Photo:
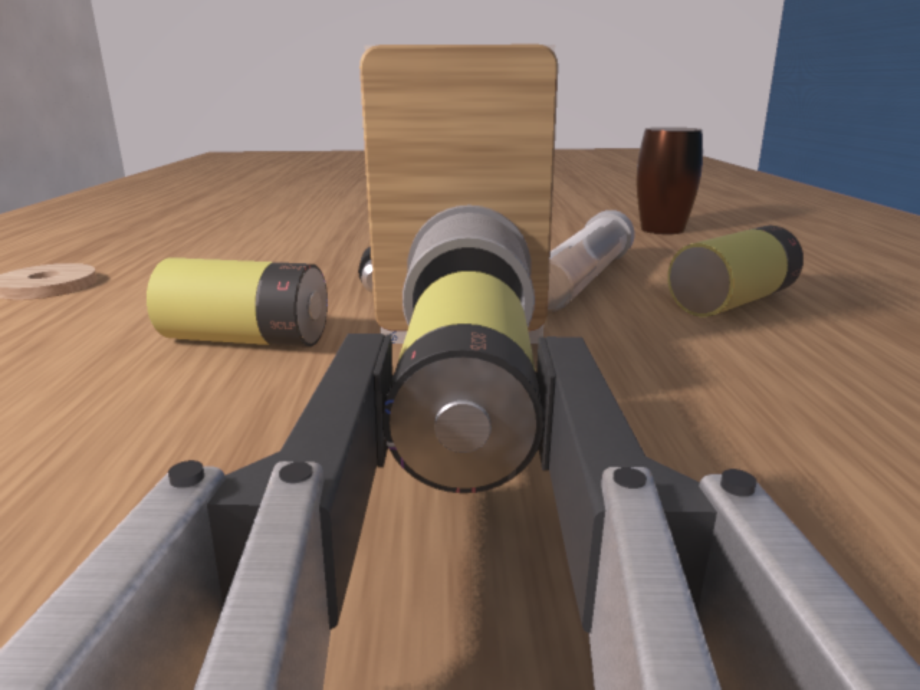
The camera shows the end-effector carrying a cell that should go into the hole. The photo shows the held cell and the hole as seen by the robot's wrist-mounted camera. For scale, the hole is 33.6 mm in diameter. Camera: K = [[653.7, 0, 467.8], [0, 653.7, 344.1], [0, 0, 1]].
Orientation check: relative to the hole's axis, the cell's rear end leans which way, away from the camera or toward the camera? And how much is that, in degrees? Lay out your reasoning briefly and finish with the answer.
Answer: Tip at (469, 326)
50 mm back along its center line: (464, 401)
If it were straight, that would be at (467, 405)
The difference has a component of 3.8 px toward the camera
At about 4.09 px/mm, that's 3.8 / 4.09 = 0.9 mm
Its rear end leans asin(0.9 / 50) = 1° that way, so its tip points away from the camera
Final answer: toward, 1 deg
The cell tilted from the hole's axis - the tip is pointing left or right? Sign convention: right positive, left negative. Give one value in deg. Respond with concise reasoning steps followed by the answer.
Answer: Tip at (469, 326)
50 mm back along its center line: (464, 401)
If it were straight, that would be at (467, 405)
The difference has a component of 3.3 px left
At about 4.57 px/mm, that's 3.3 / 4.57 = 0.7 mm
Its rear end leans asin(0.7 / 50) = 1° that way, so its tip points right
Final answer: +1
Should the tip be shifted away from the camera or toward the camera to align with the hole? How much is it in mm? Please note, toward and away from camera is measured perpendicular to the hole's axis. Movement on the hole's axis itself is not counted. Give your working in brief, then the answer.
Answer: Tip at (469, 326), hole at (468, 302)
Gap along the axis ≈ 8.2 mm
Pushed straight in, it lands at (469, 317)
Its miss has a component of 14.8 px away from the camera
Scale that way ≈ 3.16 px/mm
Offset = 14.8 / 3.16 = 4.7 mm
Final answer: toward, 4.7 mm
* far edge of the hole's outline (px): (467, 354)
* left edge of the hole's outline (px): (412, 301)
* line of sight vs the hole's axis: 18 deg
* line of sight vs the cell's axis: 19 deg
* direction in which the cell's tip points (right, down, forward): [0.02, -0.35, 0.93]
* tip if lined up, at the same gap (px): (468, 311)
